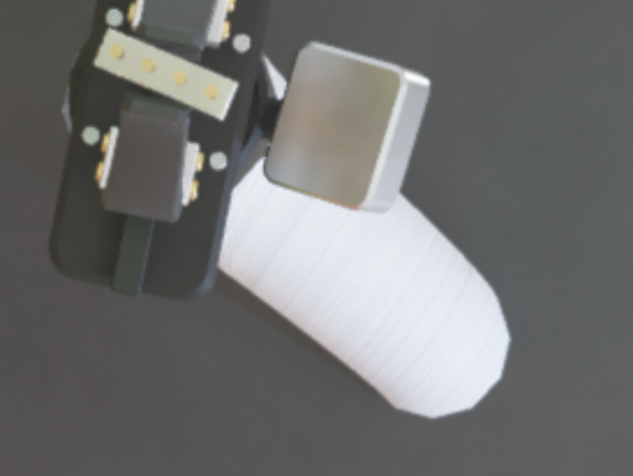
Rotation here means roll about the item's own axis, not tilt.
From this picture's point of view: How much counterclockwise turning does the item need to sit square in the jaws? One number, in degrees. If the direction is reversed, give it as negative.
12
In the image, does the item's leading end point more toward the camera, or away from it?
Toward
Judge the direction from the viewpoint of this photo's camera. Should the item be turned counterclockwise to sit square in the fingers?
Yes
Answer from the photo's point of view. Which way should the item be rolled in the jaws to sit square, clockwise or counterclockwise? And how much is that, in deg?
Counterclockwise, 12 degrees
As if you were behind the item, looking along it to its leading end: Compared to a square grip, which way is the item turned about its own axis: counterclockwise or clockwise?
Counterclockwise
